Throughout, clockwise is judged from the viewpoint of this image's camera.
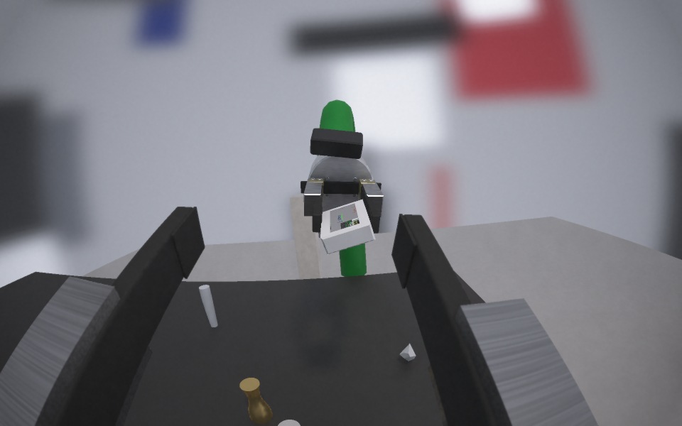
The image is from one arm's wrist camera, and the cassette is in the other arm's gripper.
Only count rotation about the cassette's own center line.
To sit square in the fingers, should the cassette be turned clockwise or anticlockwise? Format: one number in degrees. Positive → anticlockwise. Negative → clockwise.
-20

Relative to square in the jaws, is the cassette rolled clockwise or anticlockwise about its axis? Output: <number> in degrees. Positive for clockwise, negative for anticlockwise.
-20
